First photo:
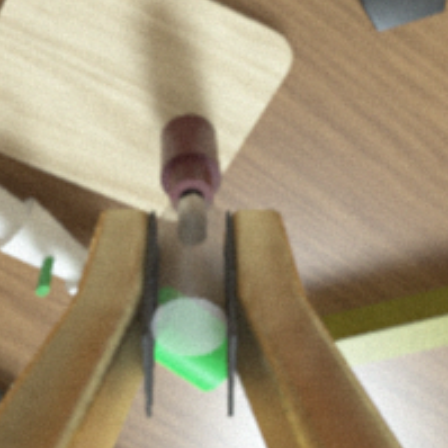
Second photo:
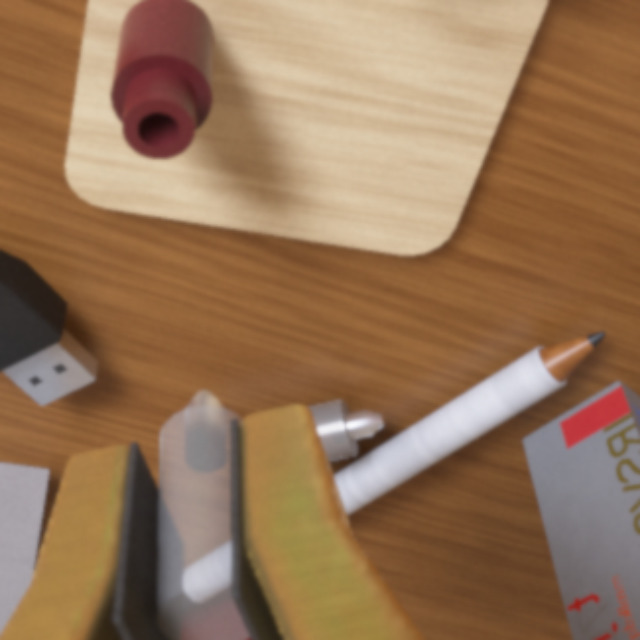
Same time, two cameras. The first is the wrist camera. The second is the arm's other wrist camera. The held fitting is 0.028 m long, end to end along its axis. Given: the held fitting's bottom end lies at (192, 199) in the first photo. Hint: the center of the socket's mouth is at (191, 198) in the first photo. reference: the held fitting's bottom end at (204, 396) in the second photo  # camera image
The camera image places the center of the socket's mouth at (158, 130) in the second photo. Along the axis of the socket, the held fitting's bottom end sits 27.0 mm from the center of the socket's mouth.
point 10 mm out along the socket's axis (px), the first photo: (193, 229)
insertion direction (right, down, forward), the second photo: [0.02, -0.61, 0.80]
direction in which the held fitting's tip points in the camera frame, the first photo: [0.01, -0.42, 0.91]
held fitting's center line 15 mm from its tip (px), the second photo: (207, 504)
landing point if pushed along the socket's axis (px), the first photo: (188, 116)
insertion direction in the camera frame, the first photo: [-0.03, -0.42, 0.91]
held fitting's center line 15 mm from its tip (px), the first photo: (191, 260)
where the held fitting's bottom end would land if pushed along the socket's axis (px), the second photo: (208, 243)
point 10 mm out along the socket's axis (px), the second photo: (154, 179)

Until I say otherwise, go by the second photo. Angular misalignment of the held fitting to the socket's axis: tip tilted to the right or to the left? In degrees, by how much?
2 degrees left

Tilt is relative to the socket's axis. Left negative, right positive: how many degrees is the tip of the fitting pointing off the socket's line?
-2°

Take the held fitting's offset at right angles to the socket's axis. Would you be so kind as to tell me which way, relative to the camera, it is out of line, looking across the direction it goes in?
Away from the camera

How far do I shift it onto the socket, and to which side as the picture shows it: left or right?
7 mm to the left

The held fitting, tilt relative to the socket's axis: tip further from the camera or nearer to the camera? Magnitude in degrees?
1 degree further

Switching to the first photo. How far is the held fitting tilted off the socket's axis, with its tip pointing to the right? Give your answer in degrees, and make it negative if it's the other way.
+2

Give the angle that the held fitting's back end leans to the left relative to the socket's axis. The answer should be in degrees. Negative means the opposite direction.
+2

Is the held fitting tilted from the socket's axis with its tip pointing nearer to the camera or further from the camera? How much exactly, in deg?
0 degrees

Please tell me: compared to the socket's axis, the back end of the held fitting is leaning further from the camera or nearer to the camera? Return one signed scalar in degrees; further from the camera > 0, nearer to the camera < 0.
0
